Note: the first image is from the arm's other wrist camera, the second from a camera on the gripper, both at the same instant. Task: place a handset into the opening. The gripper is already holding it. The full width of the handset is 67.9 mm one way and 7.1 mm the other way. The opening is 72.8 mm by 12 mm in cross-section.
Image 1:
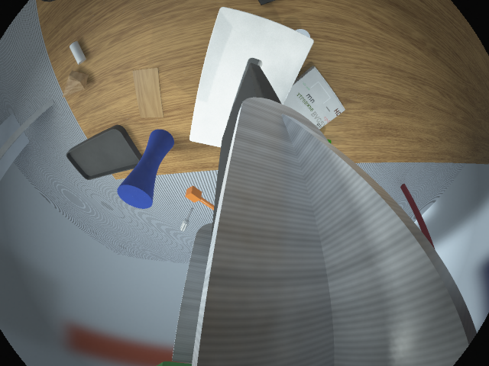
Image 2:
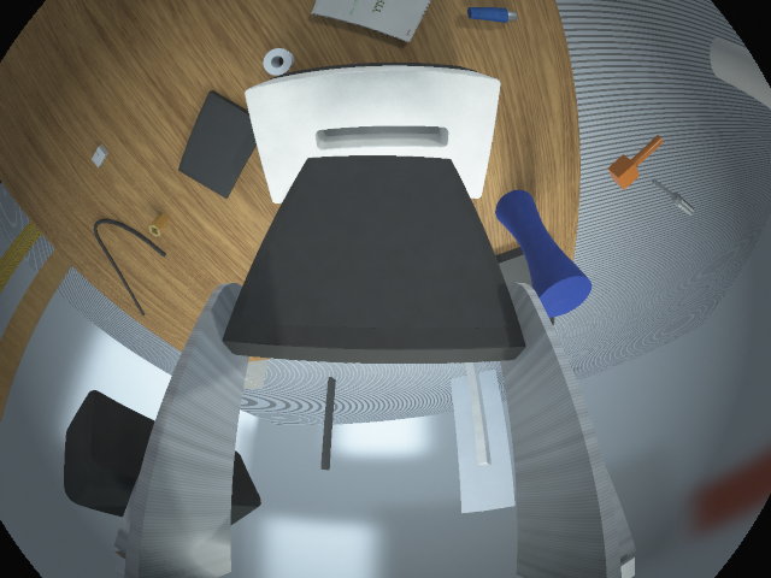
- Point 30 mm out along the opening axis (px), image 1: (243, 110)
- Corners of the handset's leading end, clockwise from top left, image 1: (250, 62), (260, 66), (229, 141), (221, 139)
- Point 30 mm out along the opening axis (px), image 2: (382, 155)
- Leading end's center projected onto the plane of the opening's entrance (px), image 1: (238, 93)
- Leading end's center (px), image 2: (379, 162)
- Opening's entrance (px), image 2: (381, 136)
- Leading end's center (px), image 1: (238, 105)
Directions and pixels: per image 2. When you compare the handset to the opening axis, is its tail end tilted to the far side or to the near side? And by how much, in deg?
0°
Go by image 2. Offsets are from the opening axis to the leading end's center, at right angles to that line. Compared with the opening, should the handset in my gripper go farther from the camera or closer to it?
It should go closer to the camera.
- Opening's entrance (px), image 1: (242, 96)
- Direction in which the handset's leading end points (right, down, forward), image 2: [0.02, -0.77, 0.64]
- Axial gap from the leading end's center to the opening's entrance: 27.2 mm
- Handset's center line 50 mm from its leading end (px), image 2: (376, 223)
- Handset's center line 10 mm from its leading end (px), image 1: (238, 111)
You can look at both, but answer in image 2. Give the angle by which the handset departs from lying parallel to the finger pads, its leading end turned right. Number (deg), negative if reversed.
+1
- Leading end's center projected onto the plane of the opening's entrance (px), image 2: (379, 143)
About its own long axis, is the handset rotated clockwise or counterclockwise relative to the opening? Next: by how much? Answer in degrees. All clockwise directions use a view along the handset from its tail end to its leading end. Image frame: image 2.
Clockwise, 2°
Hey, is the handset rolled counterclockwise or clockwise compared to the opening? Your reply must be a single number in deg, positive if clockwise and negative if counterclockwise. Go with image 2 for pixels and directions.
+2
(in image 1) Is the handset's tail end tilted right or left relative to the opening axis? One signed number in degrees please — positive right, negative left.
0
